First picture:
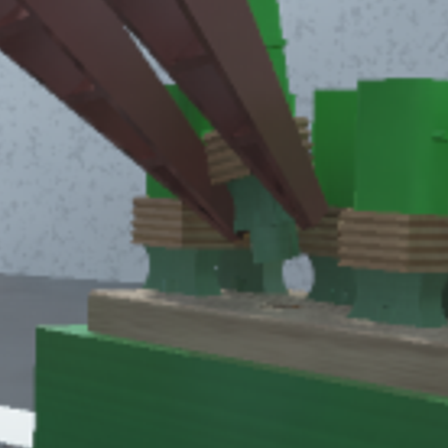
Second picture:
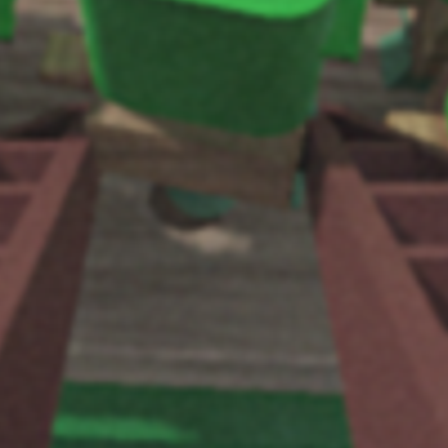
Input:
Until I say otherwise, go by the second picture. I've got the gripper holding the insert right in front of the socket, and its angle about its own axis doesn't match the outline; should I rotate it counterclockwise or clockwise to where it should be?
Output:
Rotate it 12° counterclockwise.
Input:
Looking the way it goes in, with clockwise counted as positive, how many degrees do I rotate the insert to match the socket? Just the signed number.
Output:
-12
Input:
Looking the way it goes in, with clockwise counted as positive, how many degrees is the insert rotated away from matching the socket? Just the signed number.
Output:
+12
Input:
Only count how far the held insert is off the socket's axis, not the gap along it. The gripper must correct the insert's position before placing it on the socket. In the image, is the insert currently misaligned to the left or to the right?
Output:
To the right
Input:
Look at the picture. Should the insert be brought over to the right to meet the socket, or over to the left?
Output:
left
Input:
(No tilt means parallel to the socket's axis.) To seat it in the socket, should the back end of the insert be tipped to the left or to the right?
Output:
right
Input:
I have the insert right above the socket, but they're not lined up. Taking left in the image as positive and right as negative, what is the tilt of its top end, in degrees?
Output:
7°
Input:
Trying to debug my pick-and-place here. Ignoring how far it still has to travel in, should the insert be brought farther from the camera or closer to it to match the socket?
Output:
Farther
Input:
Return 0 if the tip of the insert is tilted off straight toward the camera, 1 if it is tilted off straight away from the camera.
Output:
1
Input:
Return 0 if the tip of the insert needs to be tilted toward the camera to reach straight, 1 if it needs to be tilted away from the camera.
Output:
0
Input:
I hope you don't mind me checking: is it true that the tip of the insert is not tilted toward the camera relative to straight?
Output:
Yes
